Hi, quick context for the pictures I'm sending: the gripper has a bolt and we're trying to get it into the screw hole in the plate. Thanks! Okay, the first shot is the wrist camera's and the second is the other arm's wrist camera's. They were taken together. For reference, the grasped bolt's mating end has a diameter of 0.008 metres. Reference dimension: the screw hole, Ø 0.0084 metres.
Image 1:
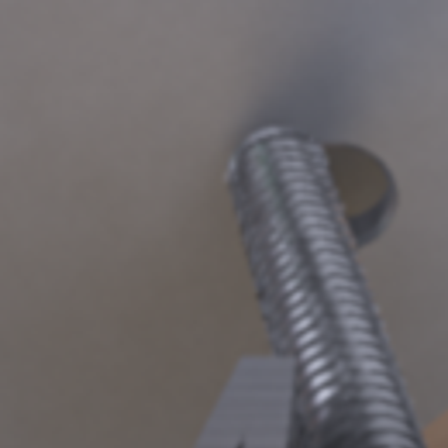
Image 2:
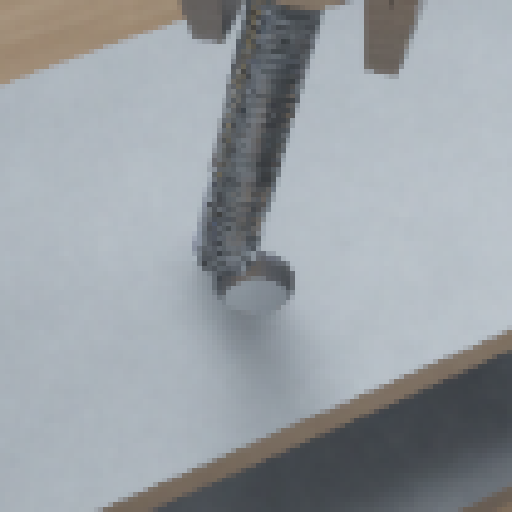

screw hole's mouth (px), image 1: x=336, y=197
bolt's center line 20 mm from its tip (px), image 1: x=319, y=312
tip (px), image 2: x=224, y=251
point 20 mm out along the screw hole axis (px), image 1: x=325, y=341

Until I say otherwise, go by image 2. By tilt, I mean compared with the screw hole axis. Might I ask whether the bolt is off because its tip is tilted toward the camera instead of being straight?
No

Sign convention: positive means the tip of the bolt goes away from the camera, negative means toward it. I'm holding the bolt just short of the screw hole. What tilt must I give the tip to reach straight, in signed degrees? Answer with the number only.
-5
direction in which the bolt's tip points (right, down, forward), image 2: [-0.30, 0.58, 0.76]
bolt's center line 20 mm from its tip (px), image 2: x=251, y=142
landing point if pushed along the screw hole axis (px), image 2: x=224, y=256

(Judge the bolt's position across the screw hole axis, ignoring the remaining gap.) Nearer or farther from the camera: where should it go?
nearer

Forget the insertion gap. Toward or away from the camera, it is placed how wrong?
Too far away from the camera
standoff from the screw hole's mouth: 1 mm
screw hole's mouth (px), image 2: x=255, y=282
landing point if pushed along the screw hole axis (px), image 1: x=276, y=163

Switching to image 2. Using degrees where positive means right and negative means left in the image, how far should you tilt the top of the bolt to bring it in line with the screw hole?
-11°

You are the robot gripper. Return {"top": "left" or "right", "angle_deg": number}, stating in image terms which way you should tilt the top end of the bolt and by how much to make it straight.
{"top": "left", "angle_deg": 11}

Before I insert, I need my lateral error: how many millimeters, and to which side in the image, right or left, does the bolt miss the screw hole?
3 mm, left
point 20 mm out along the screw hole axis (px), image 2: x=247, y=161
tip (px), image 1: x=275, y=169
